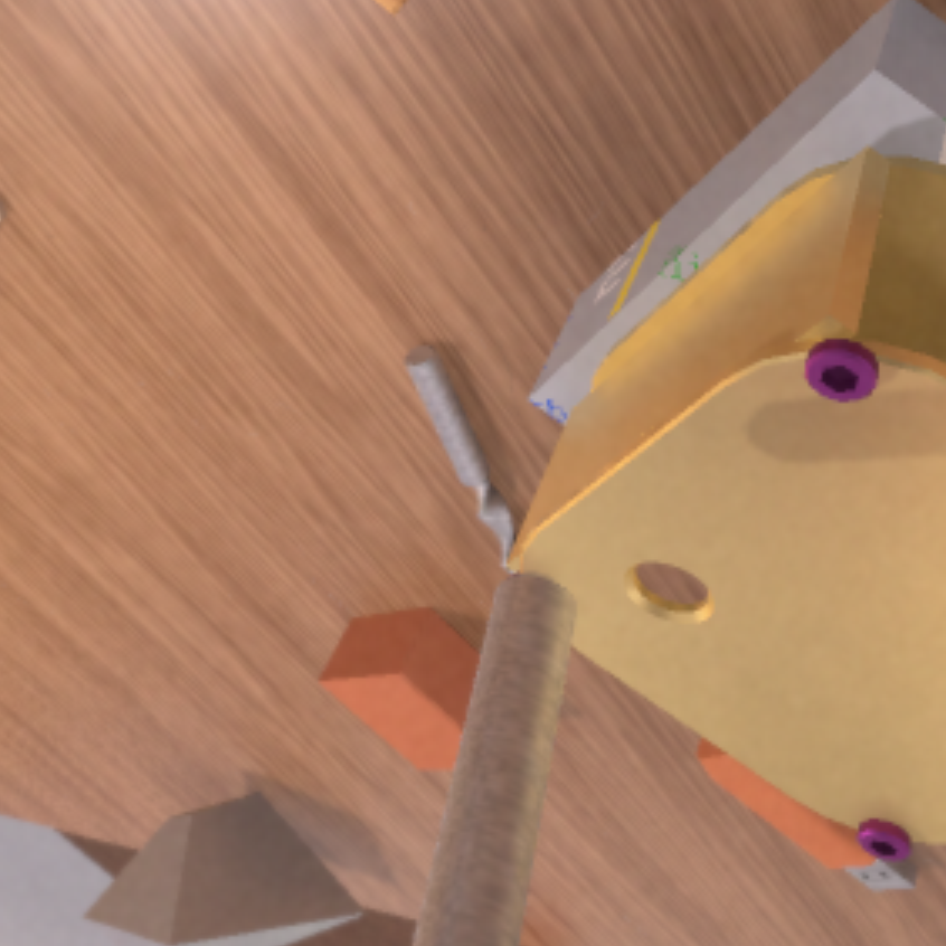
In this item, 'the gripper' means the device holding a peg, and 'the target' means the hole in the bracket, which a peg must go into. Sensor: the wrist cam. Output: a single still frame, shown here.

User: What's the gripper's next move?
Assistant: Swing the peg's tail end 8.6 degrees left, pivoting on its tip. Shift the peg 12 mm right and 18 mm away from the camera. Then slide it straight in.
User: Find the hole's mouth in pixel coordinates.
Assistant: (668, 593)
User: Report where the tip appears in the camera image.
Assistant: (539, 588)
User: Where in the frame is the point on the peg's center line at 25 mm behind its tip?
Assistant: (483, 862)
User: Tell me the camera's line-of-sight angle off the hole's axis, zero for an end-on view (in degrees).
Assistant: 55.5 degrees
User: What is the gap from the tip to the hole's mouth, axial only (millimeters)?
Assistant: 17 mm
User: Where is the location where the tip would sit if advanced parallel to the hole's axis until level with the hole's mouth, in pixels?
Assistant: (590, 456)
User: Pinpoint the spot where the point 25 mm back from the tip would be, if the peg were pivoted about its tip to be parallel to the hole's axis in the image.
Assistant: (437, 845)
